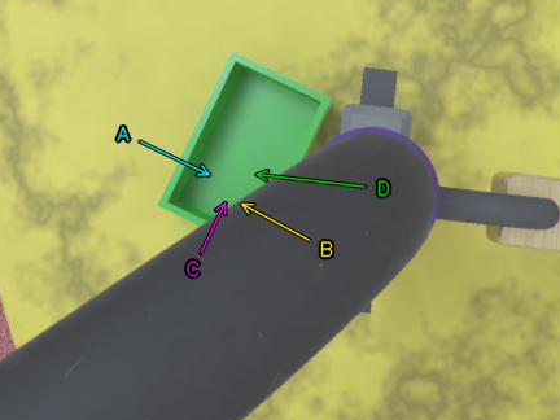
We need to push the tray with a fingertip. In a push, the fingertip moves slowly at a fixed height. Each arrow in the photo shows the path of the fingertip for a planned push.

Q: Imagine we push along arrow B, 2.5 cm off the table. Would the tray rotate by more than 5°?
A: Yes
